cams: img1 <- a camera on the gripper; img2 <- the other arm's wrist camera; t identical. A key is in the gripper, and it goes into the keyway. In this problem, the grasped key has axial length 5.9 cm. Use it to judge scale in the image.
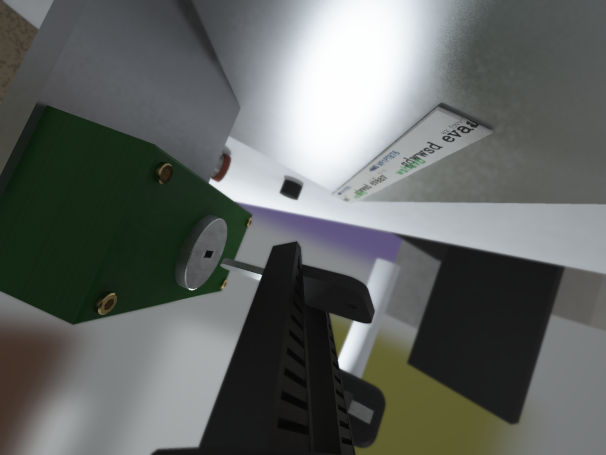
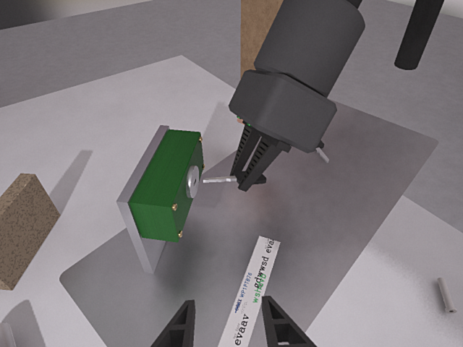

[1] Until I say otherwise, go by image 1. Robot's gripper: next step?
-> Swing the key's back end 5° toward the bottom of the picture and 22° to the far side, pivoting on its tip. Turn it 23° counterclockwise, as seen from its back end. Shift the key 1.2 mm toward the top of the picture and 1.4 mm to the far side. Then slide it straight in.

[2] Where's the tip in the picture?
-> (222, 263)

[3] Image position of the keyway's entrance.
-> (208, 254)

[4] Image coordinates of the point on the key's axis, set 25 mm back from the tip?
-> (275, 278)

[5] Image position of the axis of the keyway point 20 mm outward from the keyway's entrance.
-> (253, 272)

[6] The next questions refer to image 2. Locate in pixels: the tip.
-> (203, 180)

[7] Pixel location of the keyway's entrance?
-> (195, 181)

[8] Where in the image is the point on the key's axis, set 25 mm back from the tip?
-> (229, 178)

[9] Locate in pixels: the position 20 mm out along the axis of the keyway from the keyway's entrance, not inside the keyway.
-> (215, 184)

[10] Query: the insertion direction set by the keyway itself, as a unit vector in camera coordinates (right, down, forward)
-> [-0.99, -0.10, 0.13]

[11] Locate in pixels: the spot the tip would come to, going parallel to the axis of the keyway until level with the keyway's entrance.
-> (195, 179)

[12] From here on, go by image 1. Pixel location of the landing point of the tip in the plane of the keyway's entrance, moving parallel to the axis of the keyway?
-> (206, 256)
